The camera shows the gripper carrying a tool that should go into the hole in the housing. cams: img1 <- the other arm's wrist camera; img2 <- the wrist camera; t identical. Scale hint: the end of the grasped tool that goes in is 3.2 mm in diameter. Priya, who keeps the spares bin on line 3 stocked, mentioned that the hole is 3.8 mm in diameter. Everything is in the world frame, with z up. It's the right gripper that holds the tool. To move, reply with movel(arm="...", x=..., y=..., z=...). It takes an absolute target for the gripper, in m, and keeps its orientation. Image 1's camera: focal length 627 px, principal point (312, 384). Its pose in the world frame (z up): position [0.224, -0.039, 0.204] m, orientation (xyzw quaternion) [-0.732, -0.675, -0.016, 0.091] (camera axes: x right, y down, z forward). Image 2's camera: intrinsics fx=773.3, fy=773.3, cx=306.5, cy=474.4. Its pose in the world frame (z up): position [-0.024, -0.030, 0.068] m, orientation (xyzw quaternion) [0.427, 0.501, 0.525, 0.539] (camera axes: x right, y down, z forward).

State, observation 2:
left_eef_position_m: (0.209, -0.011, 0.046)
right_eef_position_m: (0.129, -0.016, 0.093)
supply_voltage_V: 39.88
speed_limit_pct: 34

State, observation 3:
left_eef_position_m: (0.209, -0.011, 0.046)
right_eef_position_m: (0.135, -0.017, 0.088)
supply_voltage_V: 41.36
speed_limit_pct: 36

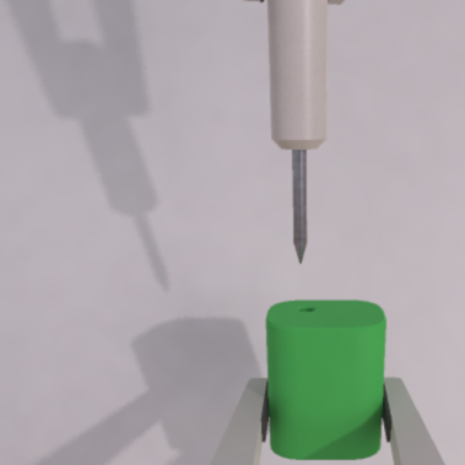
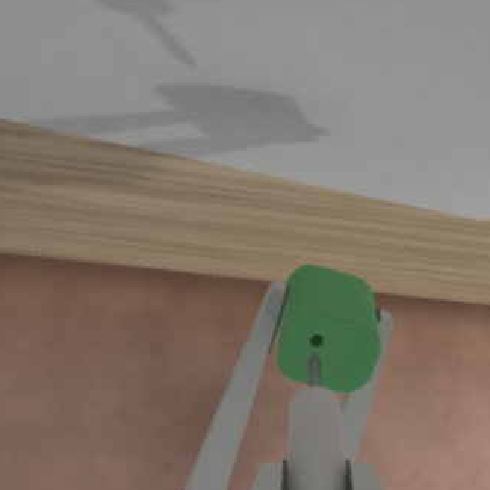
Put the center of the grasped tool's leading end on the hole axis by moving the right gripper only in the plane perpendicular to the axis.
movel(arm="right", x=0.136, y=-0.016, z=0.090)
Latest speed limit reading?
36%
